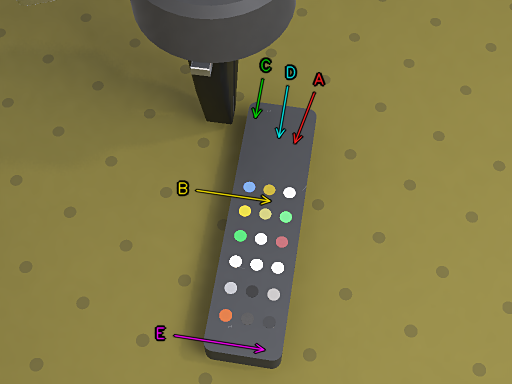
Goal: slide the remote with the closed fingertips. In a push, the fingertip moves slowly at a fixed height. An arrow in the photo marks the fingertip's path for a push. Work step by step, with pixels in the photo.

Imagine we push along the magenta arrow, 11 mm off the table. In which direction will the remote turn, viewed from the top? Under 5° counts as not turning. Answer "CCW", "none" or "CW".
Center of mass: (264, 226)
Path: (174, 335) to (263, 349)
Looking along the push, its line passes 74 mm right of the center of mass.
Pushing on the right turns it counterclockwise.
Answer: CCW
